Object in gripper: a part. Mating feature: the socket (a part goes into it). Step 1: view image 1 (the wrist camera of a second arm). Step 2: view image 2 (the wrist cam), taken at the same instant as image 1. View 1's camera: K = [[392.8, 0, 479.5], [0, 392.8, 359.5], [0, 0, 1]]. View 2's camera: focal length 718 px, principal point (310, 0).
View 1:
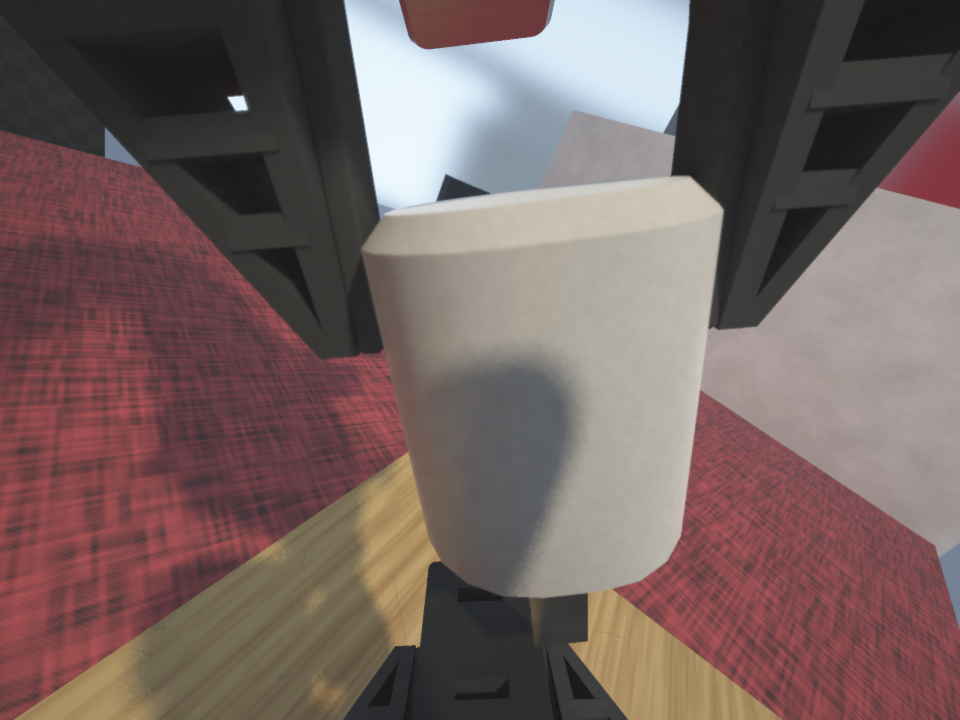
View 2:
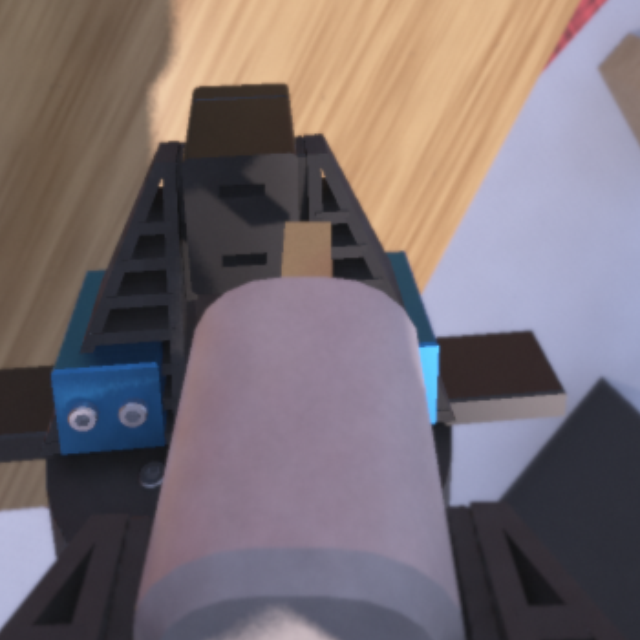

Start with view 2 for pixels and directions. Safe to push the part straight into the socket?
No. Tilt the part's rear end 5.7 deg to the right, pivoting on its leading end. Move the part 9.4 mm to the left. Then guide it straight in.
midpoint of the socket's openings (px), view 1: (480, 636)
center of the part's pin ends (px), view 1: (549, 589)
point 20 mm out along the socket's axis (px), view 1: (478, 534)
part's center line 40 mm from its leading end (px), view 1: (531, 301)
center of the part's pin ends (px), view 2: (308, 262)
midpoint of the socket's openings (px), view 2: (242, 226)
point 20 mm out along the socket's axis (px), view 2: (242, 326)
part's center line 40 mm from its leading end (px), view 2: (301, 566)
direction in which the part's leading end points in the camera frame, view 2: [0.01, -0.34, 0.94]
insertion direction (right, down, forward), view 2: [-0.09, -0.34, 0.94]
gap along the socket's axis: 9.2 mm
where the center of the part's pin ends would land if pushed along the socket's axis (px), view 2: (303, 221)
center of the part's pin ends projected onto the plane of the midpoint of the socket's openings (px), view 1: (545, 632)
